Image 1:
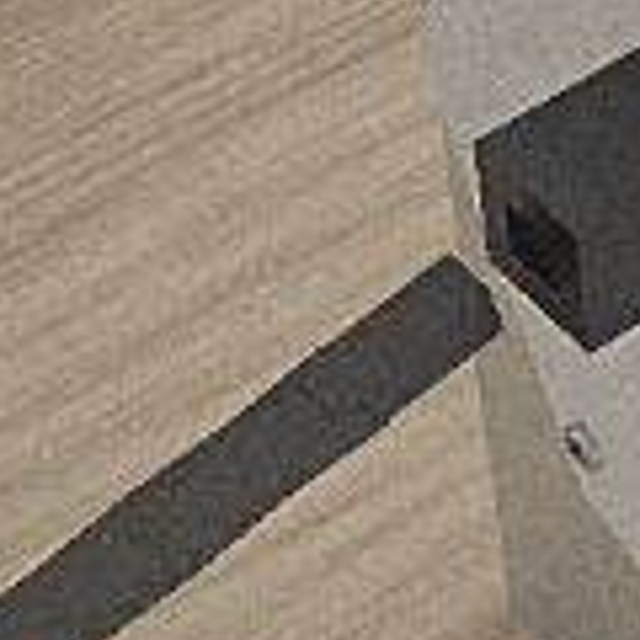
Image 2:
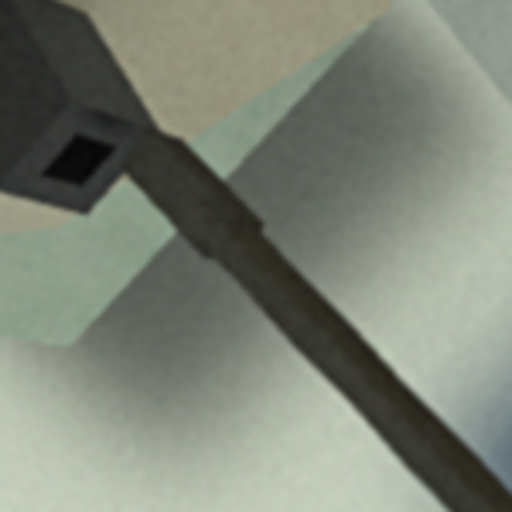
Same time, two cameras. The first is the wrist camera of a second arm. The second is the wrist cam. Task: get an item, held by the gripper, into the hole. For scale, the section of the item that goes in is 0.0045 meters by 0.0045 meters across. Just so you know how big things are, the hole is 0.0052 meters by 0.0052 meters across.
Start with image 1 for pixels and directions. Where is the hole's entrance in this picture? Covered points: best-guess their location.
(530,249)
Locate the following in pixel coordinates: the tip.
(477,290)
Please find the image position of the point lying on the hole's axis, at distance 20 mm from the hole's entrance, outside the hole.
(271,402)
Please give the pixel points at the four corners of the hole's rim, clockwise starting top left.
(503,199), (552,243), (558,299), (510,254)
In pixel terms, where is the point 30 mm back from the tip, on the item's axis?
(110,573)
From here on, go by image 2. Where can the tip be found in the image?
(150,151)
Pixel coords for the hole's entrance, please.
(79,161)
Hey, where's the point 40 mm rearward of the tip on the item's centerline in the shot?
(425,443)
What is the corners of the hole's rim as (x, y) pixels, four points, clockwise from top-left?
(76,133), (118,147), (83,187), (40,175)
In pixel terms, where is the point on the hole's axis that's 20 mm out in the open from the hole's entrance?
(180,330)
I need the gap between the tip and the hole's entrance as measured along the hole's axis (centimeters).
0.25 cm
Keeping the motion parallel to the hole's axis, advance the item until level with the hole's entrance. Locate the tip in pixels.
(138,132)
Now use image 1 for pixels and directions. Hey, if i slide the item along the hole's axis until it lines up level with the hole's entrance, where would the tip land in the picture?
(508,272)
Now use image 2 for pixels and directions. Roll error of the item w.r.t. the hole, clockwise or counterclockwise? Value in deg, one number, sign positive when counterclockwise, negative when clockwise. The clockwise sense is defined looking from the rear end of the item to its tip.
0
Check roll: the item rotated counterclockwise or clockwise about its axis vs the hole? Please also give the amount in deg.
0°
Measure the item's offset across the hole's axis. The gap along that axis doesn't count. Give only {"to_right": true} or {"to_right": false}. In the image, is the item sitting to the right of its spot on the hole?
{"to_right": true}
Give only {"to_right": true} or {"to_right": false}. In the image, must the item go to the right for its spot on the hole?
{"to_right": false}
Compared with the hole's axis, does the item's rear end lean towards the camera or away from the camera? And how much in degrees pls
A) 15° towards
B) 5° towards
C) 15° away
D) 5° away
B
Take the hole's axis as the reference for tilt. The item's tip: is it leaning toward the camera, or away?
away
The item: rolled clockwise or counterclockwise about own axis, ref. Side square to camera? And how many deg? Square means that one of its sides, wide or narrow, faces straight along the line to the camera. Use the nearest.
counterclockwise, 20°
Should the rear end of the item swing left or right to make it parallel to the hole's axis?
left
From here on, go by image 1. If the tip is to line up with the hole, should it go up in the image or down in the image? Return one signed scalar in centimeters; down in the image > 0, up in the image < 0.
-0.05
